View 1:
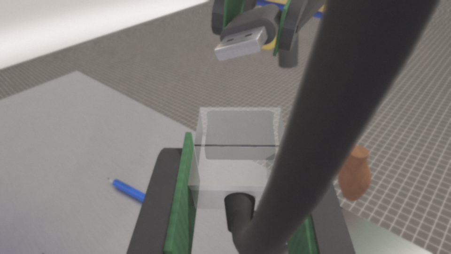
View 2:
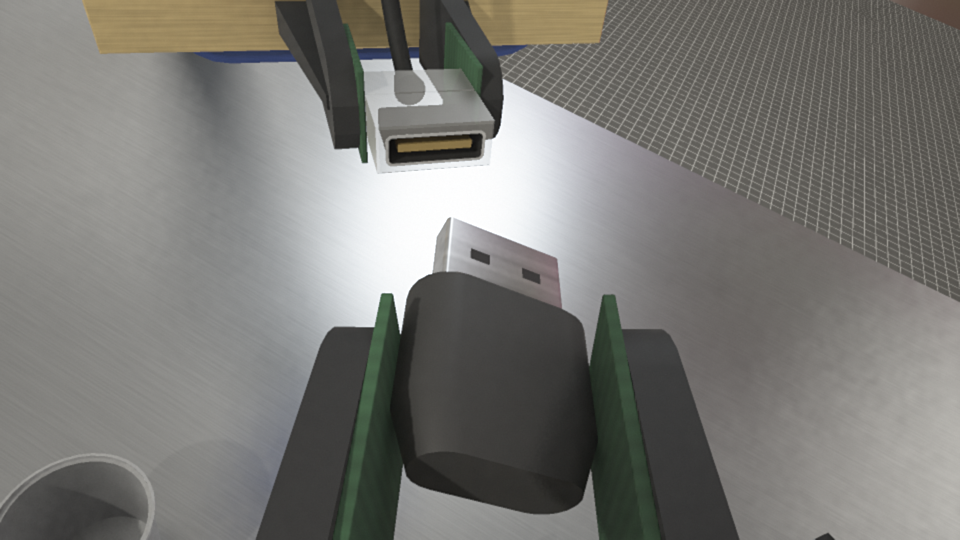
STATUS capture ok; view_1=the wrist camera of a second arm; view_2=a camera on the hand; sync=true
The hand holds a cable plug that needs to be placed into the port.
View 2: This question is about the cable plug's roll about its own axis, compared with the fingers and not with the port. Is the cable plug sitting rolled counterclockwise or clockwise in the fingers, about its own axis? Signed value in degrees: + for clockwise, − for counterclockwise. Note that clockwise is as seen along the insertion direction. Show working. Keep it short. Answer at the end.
Across its tip, its midline runs from (441, 226) to (550, 268)
Square in the fingers, that would run from (436, 247) to (559, 248)
So it's rolled about 28° clockwise
So: 28
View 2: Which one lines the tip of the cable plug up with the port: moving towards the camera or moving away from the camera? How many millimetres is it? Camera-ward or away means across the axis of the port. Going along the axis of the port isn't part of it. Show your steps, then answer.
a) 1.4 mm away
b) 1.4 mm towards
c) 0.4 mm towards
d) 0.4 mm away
View 2: tip at (497, 247), port at (436, 148)
View 1: tip at (236, 50), port at (240, 118)
Let g be the gap along the axis, d the offset away from view 2's camera, and s the offset to the right in view 2
s ≈ 2.0 mm
In view 2 it looks 15.0 mm out along the axis: 0.52 g + 0.85 d - 0.02 s = 15.0
In view 1 it looks 23.0 mm out along the axis: 0.69 g - 0.65 d + 0.3 s = 23.0
Solving: g = 31.2 mm, d = -1.4 mm
So: a
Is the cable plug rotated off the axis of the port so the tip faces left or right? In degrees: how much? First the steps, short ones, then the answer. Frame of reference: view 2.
Tip at (497, 247)
30 mm back along its center line: (496, 459)
If it were straight, that would be at (590, 439)
The difference has a component of 93.8 px left
At about 10.47 px/mm, that's 93.8 / 10.47 = 9.0 mm
Its back end leans asin(9.0 / 30) = 17° that way, so its tip points right
So: right, 17°
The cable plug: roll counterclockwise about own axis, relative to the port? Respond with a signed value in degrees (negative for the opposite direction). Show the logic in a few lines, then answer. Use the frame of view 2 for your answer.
Across its tip, its midline runs from (441, 226) to (550, 268)
Matched to the port, that would run from (436, 242) to (558, 252)
So it's rolled about 21° clockwise
So: -21
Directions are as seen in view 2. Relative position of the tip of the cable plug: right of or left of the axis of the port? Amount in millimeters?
right, 2.0 mm
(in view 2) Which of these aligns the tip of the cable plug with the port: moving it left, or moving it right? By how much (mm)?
left, 2.0 mm
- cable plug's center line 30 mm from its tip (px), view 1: (258, 19)
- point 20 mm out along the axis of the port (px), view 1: (240, 74)
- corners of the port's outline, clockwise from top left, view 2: (388, 138), (483, 132), (481, 157), (388, 164)
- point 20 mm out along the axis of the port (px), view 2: (466, 214)
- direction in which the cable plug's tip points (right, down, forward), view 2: [0.02, -0.70, 0.71]
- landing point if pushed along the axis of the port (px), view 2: (443, 137)
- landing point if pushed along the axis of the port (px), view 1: (235, 113)
